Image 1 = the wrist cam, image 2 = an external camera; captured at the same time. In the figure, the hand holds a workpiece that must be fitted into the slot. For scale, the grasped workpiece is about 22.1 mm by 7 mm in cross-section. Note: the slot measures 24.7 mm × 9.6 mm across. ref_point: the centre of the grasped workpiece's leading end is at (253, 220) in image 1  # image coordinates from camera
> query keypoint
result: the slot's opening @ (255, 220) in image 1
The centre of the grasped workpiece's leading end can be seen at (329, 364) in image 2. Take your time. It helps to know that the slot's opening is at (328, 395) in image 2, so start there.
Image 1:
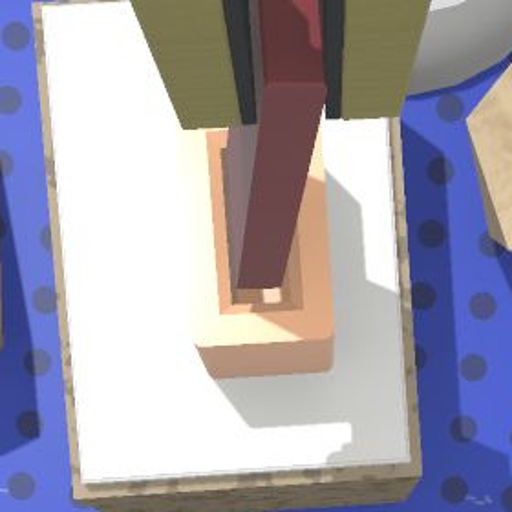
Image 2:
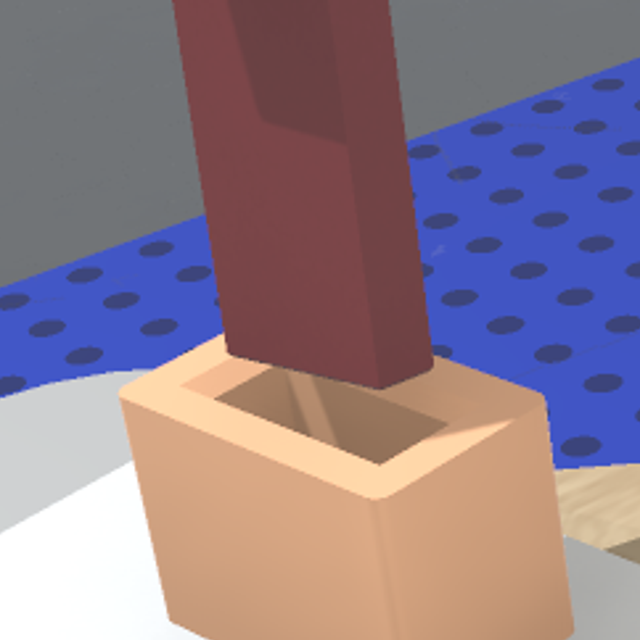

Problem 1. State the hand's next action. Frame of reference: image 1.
Tilt the workpiece's tail end 8.2° left and 5.7° closer to the camera, pivoting on its bottom. Shift the workpiece 1 mm farther from the camera. Then guide it straight in.
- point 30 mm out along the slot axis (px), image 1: (242, 148)
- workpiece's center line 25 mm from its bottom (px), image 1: (266, 138)
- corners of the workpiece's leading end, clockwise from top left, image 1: (229, 154), (267, 153), (278, 286), (239, 287)
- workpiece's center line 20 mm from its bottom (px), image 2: (300, 160)
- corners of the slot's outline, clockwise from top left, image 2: (207, 382), (279, 343), (453, 408), (380, 450)
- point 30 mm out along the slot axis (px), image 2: (277, 107)
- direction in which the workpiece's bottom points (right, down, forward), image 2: [0.08, 0.91, 0.40]
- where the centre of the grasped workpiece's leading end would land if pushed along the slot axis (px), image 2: (335, 398)
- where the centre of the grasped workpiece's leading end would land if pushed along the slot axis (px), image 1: (254, 228)
